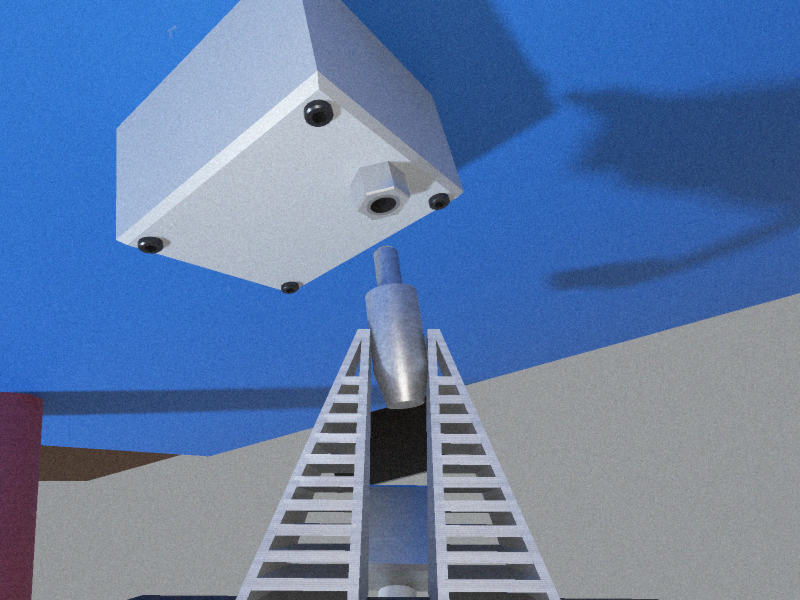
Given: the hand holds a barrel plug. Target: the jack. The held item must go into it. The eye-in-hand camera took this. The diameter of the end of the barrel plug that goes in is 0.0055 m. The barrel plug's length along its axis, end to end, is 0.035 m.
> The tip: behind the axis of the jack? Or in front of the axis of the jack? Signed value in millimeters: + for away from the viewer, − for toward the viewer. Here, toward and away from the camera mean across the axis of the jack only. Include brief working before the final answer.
Tip at [385, 250], jack at [383, 205]
Gap along the axis ≈ 12.0 mm
Pushed straight in, it lands at [374, 205]
Its miss has a component of 1.7 px toward the viewer
Scale that way ≈ 2.41 px/mm
Offset = 1.7 / 2.41 = 0.7 mm
So: -0.7
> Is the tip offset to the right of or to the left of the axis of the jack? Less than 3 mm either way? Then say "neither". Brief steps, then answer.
Tip at [385, 250], jack at [383, 205]
Gap along the axis ≈ 12.0 mm
Pushed straight in, it lands at [374, 205]
Its miss has a component of 8.6 px to the left
Scale that way ≈ 4.29 px/mm
Offset = 8.6 / 4.29 = 2.0 mm
So: neither
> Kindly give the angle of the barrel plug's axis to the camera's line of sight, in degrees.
61 degrees
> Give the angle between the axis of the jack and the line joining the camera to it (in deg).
57 degrees
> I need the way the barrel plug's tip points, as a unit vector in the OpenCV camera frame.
[-0.12, -0.91, 0.40]
